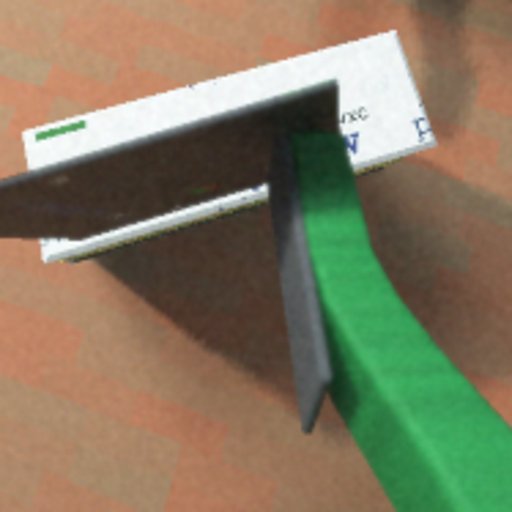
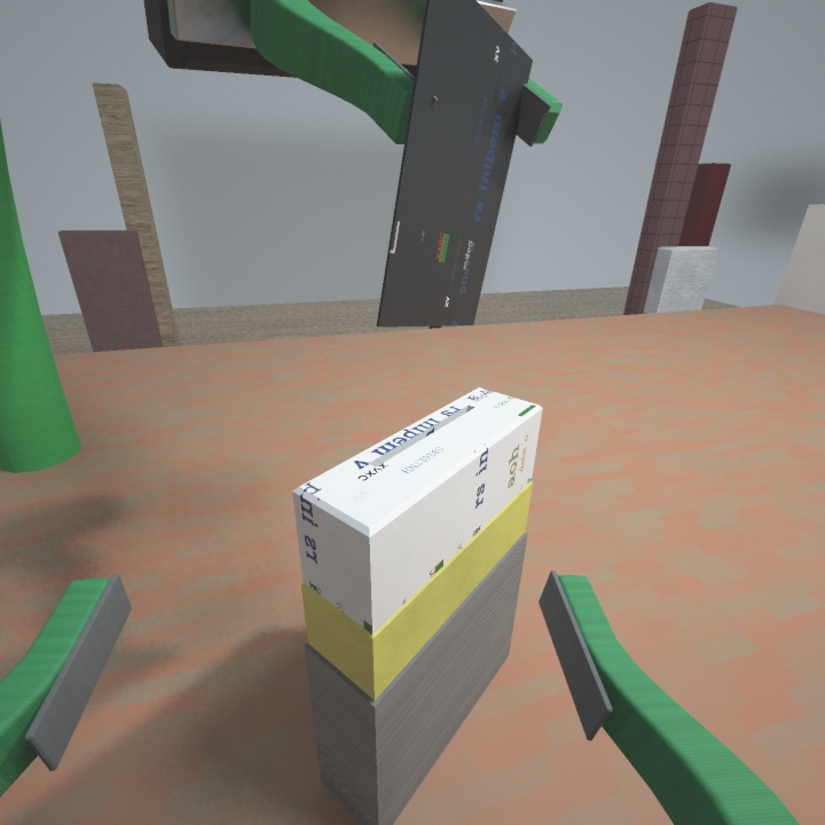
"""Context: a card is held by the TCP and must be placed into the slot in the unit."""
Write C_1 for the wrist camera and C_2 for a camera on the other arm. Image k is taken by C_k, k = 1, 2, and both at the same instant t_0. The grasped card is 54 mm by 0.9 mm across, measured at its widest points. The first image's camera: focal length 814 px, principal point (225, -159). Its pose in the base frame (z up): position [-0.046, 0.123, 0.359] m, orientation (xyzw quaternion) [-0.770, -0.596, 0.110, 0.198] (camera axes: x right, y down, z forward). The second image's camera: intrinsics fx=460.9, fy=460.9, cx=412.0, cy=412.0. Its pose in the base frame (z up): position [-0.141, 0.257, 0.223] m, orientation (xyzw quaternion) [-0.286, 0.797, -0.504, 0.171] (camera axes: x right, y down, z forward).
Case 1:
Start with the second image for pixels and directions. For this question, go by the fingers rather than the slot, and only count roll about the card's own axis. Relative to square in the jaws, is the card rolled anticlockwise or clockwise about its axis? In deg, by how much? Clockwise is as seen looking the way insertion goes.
anticlockwise, 14°
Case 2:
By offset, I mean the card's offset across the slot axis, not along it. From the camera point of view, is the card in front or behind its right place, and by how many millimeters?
Behind, 11.7 mm
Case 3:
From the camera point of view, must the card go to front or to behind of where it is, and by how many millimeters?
To front, 11.7 mm
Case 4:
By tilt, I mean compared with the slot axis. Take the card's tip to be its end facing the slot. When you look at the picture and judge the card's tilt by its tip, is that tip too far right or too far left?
The tip is too far left.
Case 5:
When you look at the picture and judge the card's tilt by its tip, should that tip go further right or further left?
The tip should go further right.
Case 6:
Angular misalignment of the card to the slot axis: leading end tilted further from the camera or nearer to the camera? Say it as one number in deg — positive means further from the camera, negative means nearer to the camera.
-7
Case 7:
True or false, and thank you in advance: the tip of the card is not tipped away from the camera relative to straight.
True
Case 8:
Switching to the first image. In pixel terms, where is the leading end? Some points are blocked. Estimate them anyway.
(210, 198)
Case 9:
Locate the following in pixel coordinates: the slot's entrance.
(233, 163)
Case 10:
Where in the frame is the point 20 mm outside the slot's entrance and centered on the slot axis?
(240, 155)
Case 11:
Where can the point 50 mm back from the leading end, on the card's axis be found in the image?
(161, 180)
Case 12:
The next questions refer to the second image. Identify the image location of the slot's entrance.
(428, 432)
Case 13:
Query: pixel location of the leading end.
(431, 325)
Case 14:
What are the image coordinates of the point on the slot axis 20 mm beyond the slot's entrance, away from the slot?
(430, 378)
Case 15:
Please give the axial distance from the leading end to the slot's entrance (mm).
34.2 mm
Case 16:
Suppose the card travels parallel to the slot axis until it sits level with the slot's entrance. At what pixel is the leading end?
(428, 417)
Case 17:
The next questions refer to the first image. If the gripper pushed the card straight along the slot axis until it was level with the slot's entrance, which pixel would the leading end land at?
(203, 205)
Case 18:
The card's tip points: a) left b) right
b
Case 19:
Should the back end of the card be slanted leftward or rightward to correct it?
It should be slanted rightward.
